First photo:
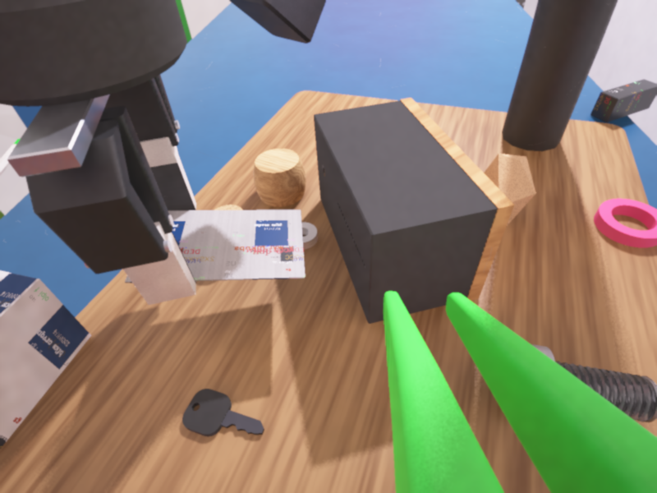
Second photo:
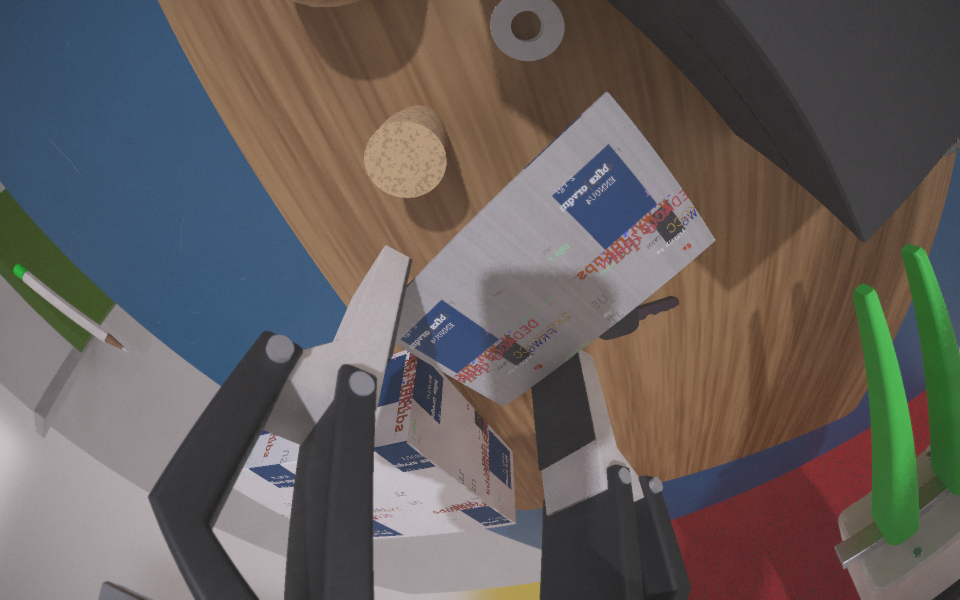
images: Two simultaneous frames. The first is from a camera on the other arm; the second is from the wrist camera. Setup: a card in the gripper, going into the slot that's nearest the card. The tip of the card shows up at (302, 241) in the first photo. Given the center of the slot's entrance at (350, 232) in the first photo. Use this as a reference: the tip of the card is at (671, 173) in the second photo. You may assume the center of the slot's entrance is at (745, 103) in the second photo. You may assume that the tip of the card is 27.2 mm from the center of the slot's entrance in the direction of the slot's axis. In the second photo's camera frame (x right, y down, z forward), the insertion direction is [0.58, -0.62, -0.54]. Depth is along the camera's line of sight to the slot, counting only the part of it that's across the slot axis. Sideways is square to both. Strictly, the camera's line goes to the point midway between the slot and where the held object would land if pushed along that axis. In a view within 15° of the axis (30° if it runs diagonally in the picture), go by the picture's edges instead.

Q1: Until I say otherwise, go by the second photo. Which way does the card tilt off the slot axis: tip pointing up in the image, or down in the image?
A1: Down
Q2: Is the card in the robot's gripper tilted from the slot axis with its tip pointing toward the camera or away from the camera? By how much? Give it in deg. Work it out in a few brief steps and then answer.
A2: If it were straight, the card would be seen about 91° from end-on
It's seen about 81° from end-on
Its tail end leans 91 - 81 = 10° toward the camera, so its tip points away from the camera
=> 10° away
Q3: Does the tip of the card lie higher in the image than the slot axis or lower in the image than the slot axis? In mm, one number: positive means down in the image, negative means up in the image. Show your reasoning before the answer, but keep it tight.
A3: Tip at (671, 173), slot at (745, 103)
Gap along the axis ≈ 27.2 mm
Pushed straight in, it lands at (742, 99)
Its miss has a component of 5.3 px up in the image
Scale that way ≈ 4.13 px/mm
Offset = 5.3 / 4.13 = 1.3 mm
=> -1.3
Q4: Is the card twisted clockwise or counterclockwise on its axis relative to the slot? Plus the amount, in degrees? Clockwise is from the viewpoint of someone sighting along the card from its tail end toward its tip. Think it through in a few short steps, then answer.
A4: Across its tip, its midline runs from (611, 96) to (713, 236)
Matched to the slot, that would run from (611, 96) to (713, 236)
So it's rolled about 0°
=> 0°
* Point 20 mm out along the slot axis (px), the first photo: (315, 240)
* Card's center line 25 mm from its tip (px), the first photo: (256, 241)
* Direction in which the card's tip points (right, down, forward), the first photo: [0.99, -0.02, 0.12]
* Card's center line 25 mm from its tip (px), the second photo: (598, 237)
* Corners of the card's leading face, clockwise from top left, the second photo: (610, 95), (611, 96), (713, 237), (712, 235)
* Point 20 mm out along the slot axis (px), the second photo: (693, 157)
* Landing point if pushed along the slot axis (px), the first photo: (349, 231)
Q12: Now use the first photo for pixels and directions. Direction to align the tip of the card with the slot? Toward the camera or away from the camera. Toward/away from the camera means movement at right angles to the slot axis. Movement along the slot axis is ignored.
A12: Toward
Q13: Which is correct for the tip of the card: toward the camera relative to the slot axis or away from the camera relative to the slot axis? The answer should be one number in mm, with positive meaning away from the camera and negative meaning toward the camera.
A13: +1.1
